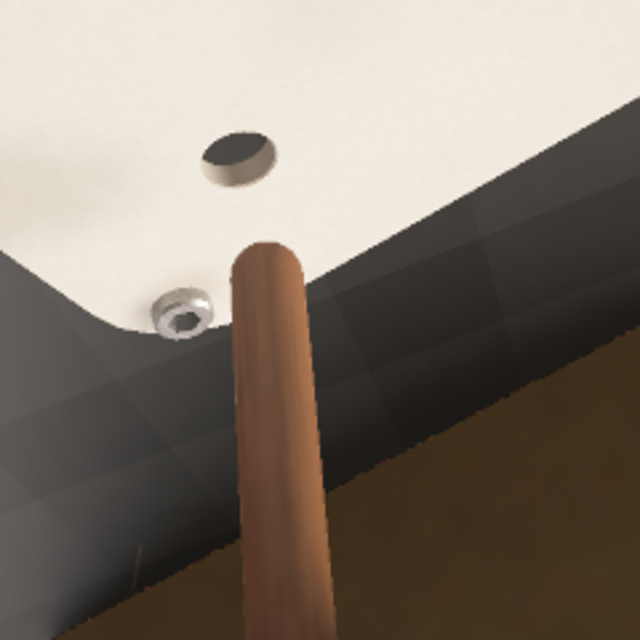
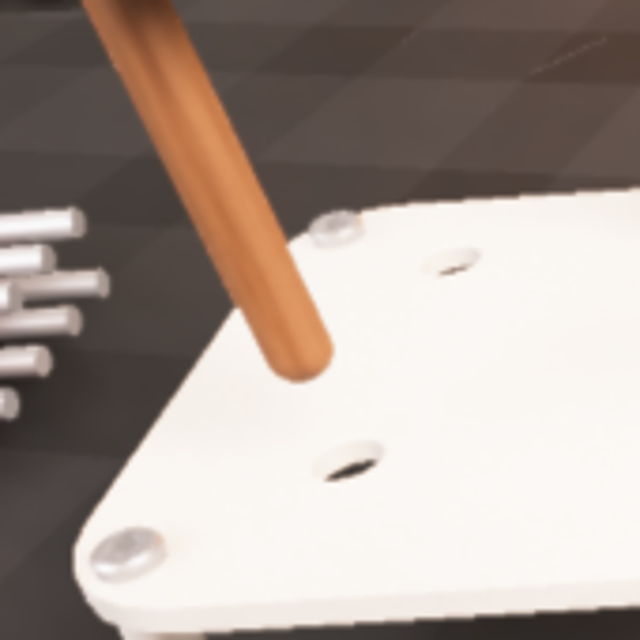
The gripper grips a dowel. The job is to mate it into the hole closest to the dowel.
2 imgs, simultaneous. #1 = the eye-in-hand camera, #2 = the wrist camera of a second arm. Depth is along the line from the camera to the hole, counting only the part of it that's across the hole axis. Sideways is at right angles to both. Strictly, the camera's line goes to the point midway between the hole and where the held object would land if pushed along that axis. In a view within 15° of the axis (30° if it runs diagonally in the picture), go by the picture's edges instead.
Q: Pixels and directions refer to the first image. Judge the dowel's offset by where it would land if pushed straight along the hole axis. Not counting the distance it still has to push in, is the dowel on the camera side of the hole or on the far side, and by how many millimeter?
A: On the far side, 1 mm.
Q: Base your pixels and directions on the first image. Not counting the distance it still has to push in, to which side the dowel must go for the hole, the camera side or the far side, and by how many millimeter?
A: To the camera side, 1 mm.
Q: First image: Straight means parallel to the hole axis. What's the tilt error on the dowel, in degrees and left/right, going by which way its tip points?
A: 11° right
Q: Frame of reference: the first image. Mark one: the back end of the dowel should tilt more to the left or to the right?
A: right
